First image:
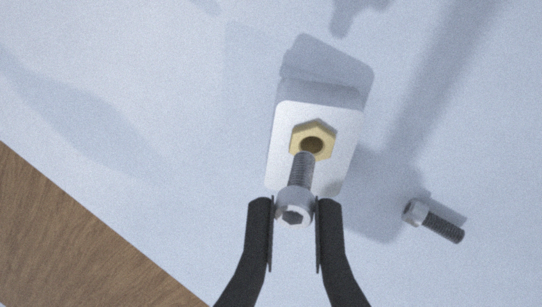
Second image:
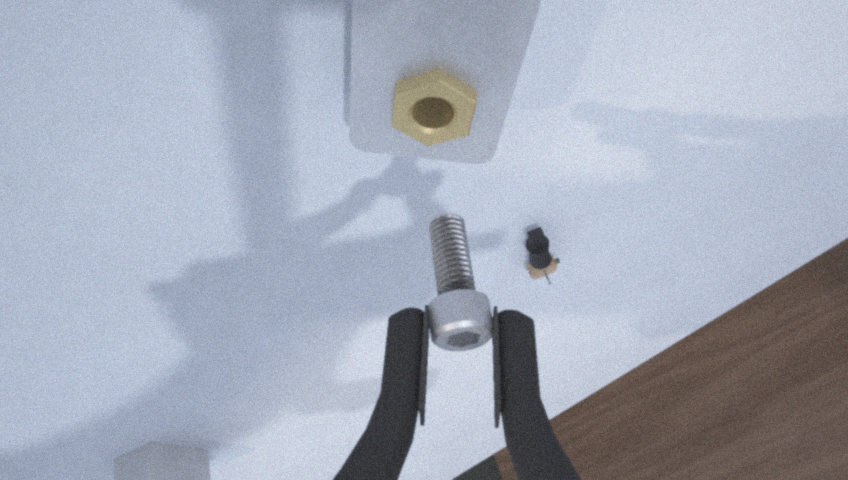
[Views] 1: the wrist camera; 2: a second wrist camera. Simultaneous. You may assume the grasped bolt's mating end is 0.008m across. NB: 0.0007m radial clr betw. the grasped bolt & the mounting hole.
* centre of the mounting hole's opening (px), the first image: (311, 146)
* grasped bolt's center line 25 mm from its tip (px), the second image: (461, 326)
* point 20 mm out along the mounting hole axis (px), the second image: (429, 185)
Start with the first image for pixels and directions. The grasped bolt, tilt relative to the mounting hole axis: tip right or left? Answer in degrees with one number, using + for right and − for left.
8
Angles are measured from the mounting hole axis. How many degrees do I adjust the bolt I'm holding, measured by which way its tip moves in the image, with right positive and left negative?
-8°
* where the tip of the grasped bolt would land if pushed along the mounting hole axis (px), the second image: (448, 151)
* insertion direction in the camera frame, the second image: [0.05, -0.82, 0.57]
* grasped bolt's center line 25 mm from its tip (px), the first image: (293, 211)
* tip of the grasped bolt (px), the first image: (304, 158)
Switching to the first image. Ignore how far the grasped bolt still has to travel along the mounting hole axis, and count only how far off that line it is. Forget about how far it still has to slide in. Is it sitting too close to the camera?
Yes
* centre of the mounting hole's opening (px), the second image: (432, 115)
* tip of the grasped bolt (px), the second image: (446, 223)
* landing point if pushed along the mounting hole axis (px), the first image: (304, 123)
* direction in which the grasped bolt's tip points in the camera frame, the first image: [0.20, -0.63, 0.75]
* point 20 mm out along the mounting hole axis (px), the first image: (313, 180)
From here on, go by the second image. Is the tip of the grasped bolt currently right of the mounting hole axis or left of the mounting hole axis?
right
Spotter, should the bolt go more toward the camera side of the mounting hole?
Yes
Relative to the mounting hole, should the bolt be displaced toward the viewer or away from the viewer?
Toward the viewer
